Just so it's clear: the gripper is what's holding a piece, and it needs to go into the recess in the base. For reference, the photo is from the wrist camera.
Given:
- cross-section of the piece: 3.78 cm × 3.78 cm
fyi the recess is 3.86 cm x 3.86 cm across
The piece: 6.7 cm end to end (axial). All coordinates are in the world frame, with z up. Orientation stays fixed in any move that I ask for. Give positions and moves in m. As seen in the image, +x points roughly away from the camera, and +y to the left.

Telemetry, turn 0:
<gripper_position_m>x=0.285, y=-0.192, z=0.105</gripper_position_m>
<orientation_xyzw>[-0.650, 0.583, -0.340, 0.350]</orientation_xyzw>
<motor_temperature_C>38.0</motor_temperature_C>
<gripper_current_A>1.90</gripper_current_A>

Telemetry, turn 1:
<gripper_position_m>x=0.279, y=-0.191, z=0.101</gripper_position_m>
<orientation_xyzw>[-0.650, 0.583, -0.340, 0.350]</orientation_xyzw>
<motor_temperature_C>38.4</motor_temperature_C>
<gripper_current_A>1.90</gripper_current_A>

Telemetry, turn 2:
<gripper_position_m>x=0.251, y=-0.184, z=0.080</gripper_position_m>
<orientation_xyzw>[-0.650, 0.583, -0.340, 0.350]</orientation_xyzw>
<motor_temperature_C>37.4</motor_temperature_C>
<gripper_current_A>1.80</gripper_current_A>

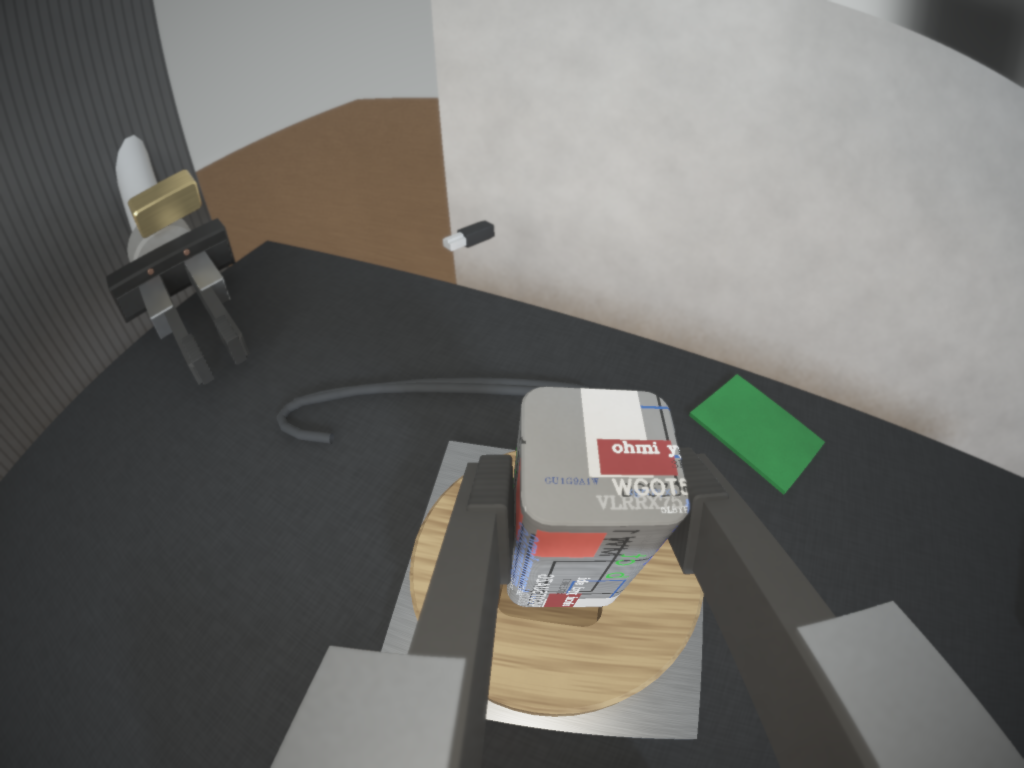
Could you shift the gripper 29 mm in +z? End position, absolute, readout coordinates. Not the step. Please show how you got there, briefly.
Now at x=0.251, y=-0.184, z=0.080
Move by x=0.000, y=0.000, z=0.029
x: 0.251 + 0.000 = 0.251
y: -0.184 + 0.000 = -0.184
z: 0.080 + 0.029 = 0.109
Answer: x=0.251, y=-0.184, z=0.109
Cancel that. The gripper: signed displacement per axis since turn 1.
x=-0.028, y=0.007, z=-0.021
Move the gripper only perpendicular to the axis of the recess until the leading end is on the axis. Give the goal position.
x=0.250, y=-0.182, z=0.080
